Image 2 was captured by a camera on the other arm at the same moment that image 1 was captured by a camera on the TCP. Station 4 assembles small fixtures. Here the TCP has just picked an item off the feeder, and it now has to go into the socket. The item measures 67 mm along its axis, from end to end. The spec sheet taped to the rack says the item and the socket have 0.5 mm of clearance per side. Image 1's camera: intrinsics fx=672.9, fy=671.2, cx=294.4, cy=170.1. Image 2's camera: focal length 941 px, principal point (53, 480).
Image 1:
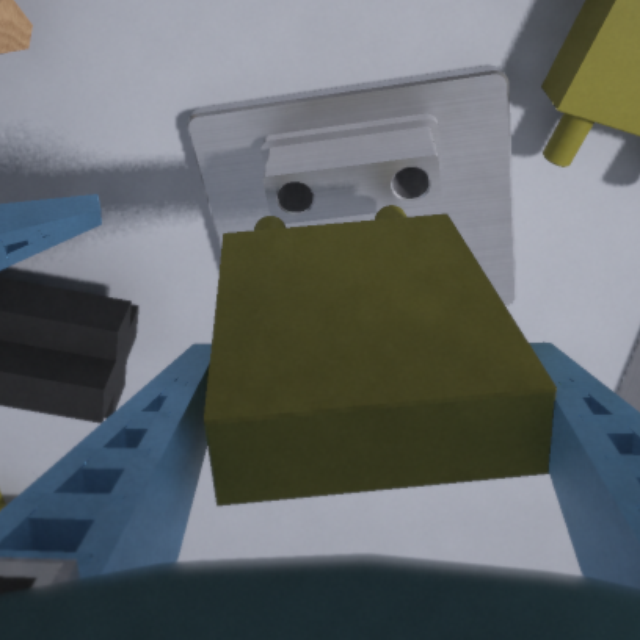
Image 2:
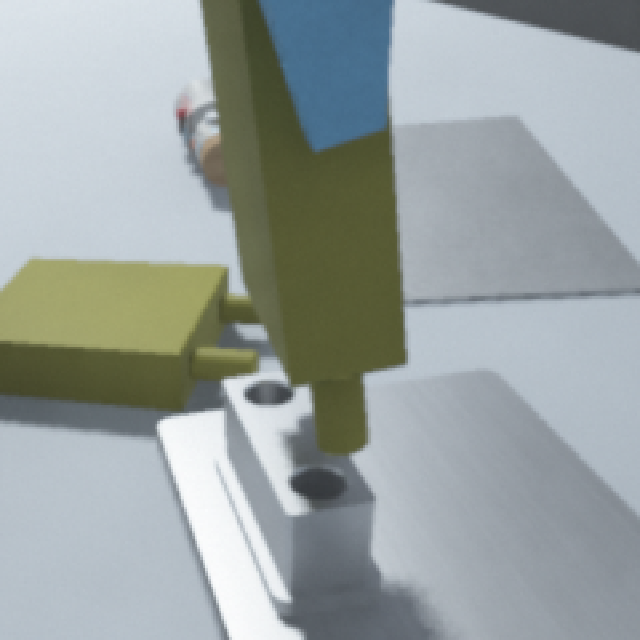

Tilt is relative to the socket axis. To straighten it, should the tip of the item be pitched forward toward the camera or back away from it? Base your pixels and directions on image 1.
The tip should be pitched forward toward the camera.

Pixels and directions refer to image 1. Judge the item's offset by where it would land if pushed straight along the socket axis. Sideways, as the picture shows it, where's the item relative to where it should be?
Too far left

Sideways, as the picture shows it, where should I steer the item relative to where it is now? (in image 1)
Further right

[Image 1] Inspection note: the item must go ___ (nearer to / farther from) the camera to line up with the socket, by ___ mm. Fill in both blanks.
Nearer to, 3.7 mm

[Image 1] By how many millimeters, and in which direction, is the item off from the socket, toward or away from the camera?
3.7 mm away from the camera

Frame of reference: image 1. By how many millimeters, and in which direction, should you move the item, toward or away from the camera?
3.7 mm toward the camera

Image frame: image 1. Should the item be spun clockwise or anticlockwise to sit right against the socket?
anticlockwise

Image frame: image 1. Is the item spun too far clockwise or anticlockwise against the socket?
clockwise

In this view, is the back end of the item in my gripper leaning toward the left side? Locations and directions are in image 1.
No

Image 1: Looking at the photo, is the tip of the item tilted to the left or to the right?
To the left.

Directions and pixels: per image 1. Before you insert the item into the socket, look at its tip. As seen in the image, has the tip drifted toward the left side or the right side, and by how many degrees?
The left side, 7 degrees
